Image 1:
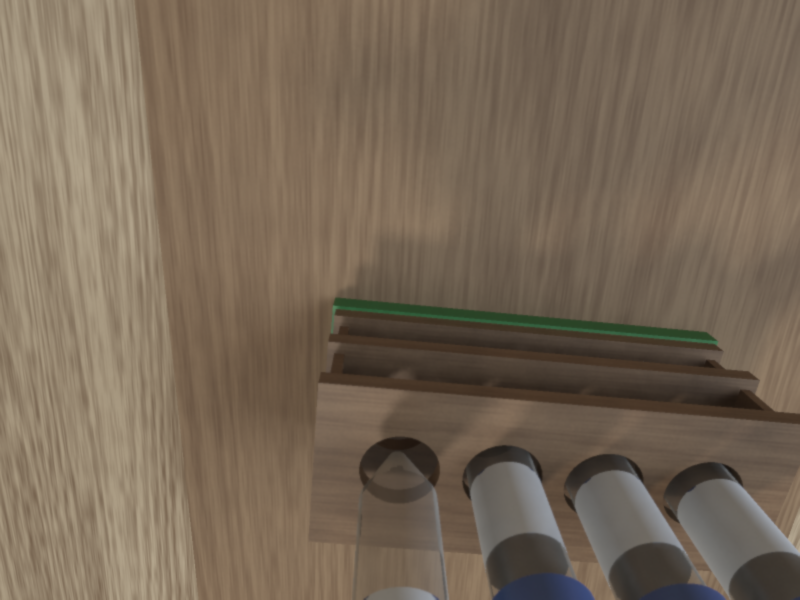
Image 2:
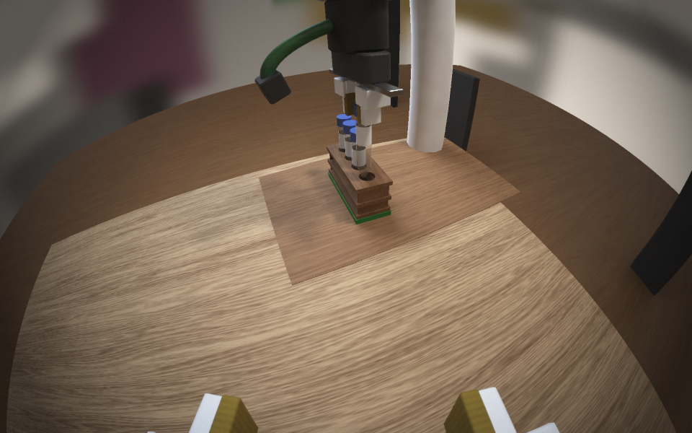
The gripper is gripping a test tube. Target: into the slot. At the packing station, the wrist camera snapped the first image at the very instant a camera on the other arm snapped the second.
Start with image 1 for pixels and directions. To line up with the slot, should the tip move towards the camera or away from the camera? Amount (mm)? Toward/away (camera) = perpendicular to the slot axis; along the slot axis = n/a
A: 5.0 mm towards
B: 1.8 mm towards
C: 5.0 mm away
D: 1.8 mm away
C

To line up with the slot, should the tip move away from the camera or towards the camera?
away

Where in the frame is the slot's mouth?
(399, 470)

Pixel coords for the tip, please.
(397, 458)

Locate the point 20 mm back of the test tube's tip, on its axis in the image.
(398, 512)

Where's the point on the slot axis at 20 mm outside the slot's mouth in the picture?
(401, 525)

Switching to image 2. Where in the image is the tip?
(363, 176)

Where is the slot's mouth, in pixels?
(366, 176)

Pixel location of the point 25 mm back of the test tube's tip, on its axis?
(363, 160)

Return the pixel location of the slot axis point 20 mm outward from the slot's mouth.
(367, 163)

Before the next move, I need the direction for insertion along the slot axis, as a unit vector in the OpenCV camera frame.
[0.04, 0.74, 0.67]

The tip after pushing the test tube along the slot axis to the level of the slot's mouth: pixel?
(363, 177)

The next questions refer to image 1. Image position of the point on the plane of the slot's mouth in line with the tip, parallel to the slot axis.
(397, 455)
